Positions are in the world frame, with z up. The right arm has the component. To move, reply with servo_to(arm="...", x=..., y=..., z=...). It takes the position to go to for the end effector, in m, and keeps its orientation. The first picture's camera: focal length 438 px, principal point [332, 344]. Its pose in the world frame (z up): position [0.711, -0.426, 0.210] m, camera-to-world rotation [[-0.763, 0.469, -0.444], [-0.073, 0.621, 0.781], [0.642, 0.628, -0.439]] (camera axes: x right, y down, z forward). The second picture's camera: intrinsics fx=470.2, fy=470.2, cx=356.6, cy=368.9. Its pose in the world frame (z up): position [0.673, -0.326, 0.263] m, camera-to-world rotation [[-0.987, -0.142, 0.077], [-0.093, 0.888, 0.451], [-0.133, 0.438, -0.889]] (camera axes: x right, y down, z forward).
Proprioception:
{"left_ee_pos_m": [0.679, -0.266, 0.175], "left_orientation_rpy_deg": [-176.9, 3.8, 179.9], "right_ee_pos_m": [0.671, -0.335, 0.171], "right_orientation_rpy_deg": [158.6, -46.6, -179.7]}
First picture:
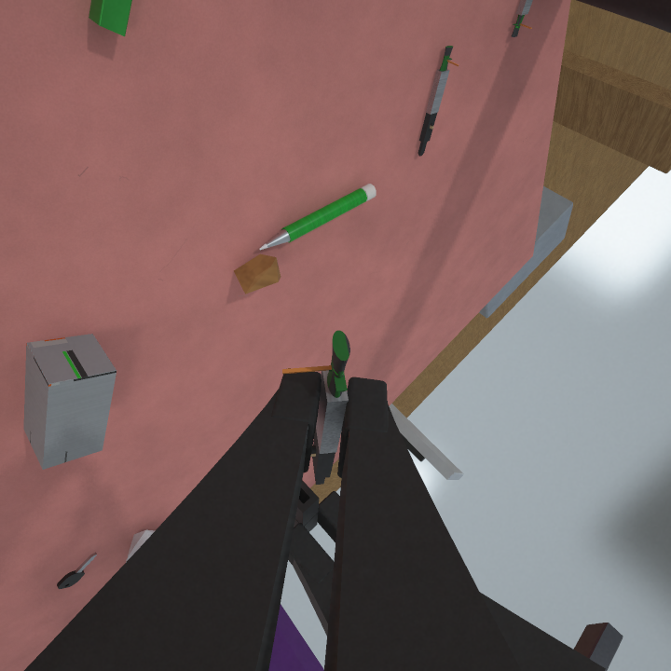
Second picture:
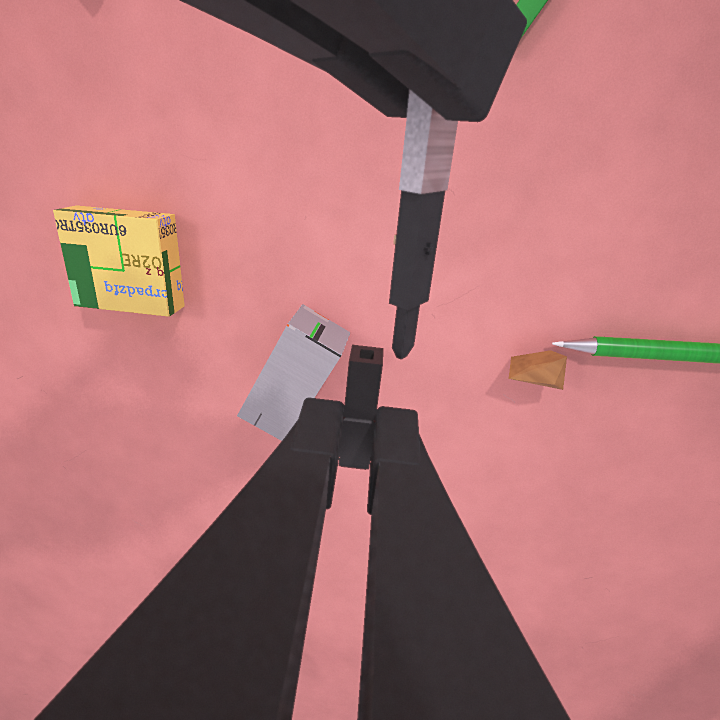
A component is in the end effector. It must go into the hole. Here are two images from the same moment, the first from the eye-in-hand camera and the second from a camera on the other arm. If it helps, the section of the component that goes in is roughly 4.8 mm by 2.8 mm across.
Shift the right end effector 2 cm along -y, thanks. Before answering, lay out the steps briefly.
Now at [0.671, -0.335, 0.171]
Move by [0.000, -0.020, 0.000]
x: 0.671 + 0.000 = 0.671
y: -0.335 - 0.020 = -0.355
z: 0.171 + 0.000 = 0.171
=> servo_to(arm="right", x=0.671, y=-0.355, z=0.171)
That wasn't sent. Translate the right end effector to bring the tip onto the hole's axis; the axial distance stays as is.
servo_to(arm="right", x=0.678, y=-0.335, z=0.172)
